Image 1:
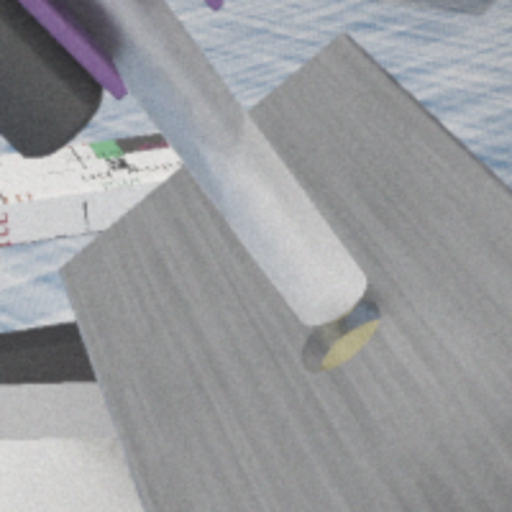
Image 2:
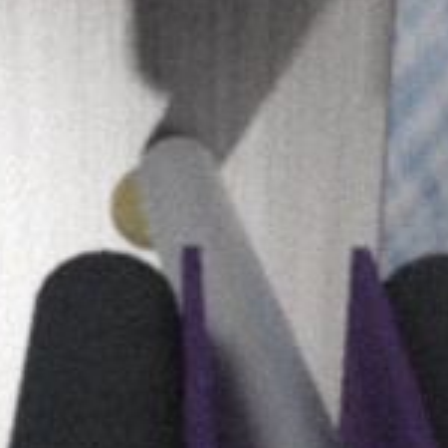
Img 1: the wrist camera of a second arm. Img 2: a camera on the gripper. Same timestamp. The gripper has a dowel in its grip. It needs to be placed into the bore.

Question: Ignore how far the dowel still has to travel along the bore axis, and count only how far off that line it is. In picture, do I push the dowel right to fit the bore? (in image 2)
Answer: No
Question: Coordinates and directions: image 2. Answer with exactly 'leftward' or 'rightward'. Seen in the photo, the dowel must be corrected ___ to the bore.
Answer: leftward
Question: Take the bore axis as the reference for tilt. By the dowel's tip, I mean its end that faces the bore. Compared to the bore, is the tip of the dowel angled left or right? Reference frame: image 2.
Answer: Left.
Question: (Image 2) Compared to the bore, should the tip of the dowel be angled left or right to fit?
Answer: Right.
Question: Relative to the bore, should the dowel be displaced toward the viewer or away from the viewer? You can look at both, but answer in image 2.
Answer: Away from the viewer
